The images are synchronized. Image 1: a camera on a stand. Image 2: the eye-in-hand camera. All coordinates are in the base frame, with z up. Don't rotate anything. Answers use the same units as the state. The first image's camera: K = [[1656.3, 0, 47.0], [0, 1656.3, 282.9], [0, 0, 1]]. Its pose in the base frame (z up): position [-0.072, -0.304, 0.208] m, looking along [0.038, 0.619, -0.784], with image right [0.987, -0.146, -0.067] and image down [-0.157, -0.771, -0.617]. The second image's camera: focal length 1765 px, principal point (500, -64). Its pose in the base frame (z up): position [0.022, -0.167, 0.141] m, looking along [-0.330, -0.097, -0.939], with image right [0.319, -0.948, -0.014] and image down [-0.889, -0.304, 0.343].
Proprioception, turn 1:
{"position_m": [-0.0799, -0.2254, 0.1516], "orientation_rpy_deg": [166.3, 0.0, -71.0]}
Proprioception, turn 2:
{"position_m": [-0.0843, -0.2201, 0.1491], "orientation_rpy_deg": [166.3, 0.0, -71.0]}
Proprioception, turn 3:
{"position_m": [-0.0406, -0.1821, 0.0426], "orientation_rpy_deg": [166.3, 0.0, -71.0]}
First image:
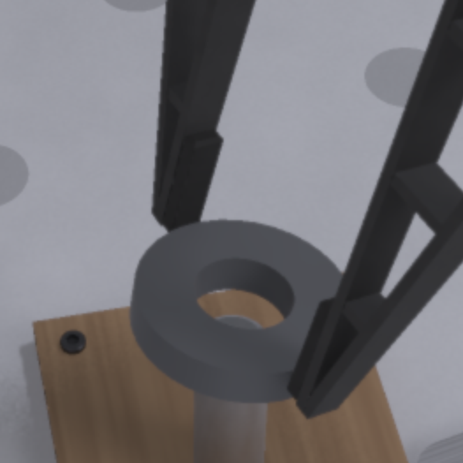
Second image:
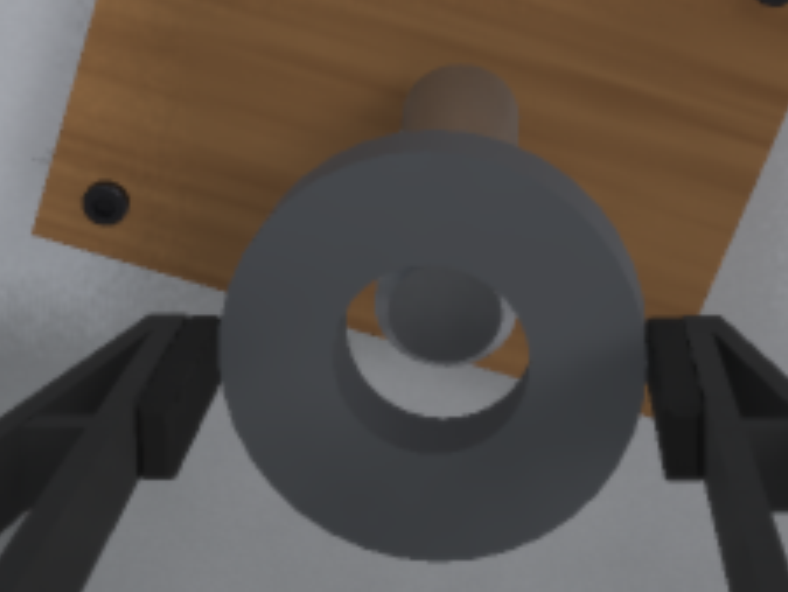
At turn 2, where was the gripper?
[-0.0843, -0.2201, 0.1491]
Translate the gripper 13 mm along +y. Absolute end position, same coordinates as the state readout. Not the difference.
[-0.0406, -0.1691, 0.0426]
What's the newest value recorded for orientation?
[166.3, 0.0, -71.0]
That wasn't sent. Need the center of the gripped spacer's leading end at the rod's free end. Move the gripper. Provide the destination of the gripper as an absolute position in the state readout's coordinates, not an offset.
[-0.0412, -0.1825, 0.0397]
